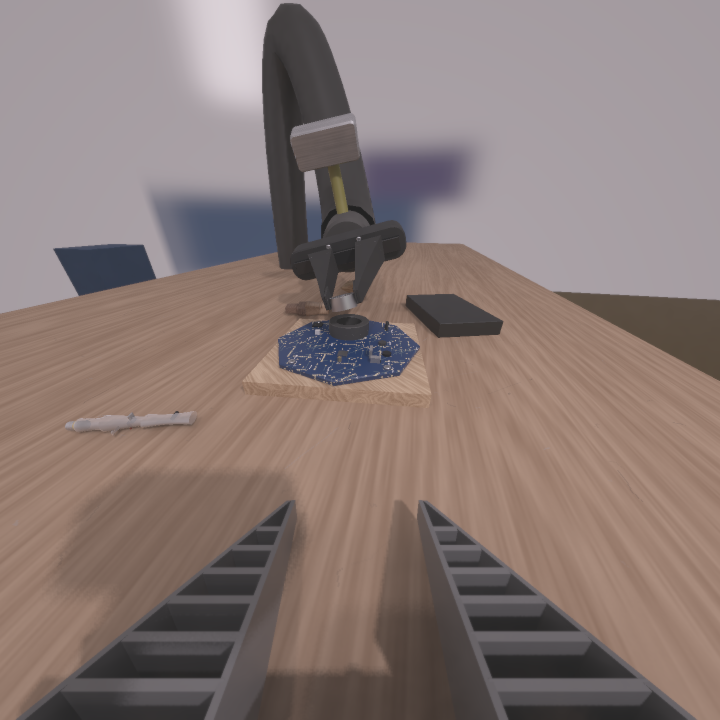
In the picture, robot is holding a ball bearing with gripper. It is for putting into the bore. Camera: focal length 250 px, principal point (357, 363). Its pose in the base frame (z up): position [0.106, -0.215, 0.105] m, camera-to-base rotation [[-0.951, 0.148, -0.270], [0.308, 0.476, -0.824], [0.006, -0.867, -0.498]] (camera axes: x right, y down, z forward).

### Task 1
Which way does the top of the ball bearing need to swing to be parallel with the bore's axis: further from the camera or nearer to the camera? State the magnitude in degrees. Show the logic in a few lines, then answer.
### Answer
If it were straight, the ball bearing would be seen about 73° from end-on
It's seen about 82° from end-on
Its top leans 82 - 73 = 9° further from the camera, so its leading end points nearer to the camera
So: 9° nearer
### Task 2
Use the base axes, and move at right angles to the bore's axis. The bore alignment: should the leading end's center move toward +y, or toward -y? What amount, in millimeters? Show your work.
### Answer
Move to the right ≈ 3.3 mm, along [-0.96, 0.27, 0.00]
Move further from the camera ≈ 11.4 mm, along [-0.27, -0.96, 0.00]
y: 3.3 × 0.27 + 11.4 × -0.96 = -10.1 mm
So: 10.1 mm -y
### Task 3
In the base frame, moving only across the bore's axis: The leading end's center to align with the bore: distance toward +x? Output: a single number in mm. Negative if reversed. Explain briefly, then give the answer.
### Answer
Move to the right ≈ 3.3 mm, along [-0.96, 0.27, 0.00]
Move further from the camera ≈ 11.4 mm, along [-0.27, -0.96, 0.00]
x: 3.3 × -0.96 + 11.4 × -0.27 = -6.2 mm
So: -6.2
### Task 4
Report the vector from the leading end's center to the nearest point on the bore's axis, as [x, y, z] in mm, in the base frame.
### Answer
[-6.2, -10.1, 0.0]
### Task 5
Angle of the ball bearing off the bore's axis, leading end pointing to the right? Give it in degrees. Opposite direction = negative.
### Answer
+13
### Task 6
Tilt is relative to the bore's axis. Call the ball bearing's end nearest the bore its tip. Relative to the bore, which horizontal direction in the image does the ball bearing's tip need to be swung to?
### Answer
Left
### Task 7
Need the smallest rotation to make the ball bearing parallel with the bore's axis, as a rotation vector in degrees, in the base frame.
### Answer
[-13, -10, 0]
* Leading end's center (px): (344, 308)
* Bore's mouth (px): (348, 320)
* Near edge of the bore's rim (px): (349, 324)
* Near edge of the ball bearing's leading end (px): (344, 310)
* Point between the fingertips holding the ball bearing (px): (341, 300)
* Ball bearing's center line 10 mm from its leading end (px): (342, 296)
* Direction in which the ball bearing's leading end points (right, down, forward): [0.22, 0.91, 0.35]
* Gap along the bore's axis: 14.6 mm
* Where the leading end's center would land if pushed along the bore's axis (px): (345, 324)
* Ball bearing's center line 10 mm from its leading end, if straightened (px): (344, 296)
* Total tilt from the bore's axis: 16°
